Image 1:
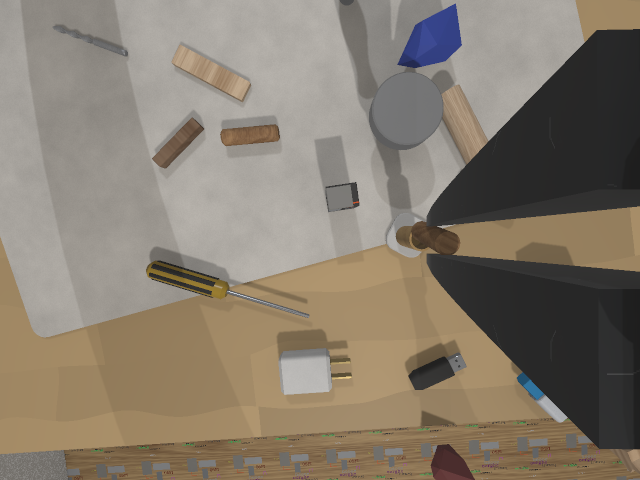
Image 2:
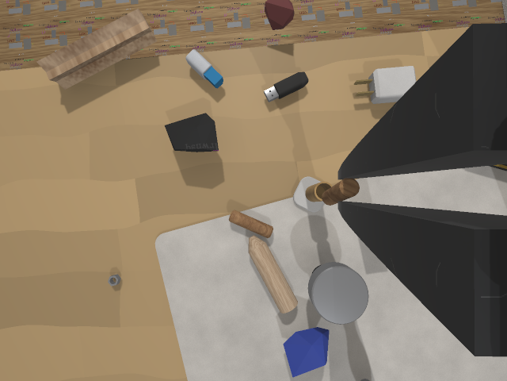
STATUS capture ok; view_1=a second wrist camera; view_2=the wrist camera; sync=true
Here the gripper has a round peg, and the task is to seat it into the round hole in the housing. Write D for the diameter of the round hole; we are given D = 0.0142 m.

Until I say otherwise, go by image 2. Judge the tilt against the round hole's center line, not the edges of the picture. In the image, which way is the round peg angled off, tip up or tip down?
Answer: Tip down
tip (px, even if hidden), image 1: (420,230)
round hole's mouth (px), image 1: (421,239)
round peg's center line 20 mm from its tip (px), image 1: (430,235)
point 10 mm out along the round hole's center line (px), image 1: (427,239)
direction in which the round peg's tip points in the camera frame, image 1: [0.02, -0.19, 0.98]
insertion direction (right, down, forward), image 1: [0.02, -0.06, 1.00]
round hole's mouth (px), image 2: (324,191)
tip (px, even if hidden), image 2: (329,198)
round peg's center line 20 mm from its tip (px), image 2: (337,193)
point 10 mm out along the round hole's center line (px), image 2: (327,190)
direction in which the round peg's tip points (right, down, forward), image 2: [0.02, 0.19, 0.98]
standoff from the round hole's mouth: 4.3 mm
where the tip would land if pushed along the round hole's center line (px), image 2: (327,198)
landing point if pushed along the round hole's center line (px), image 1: (418,230)
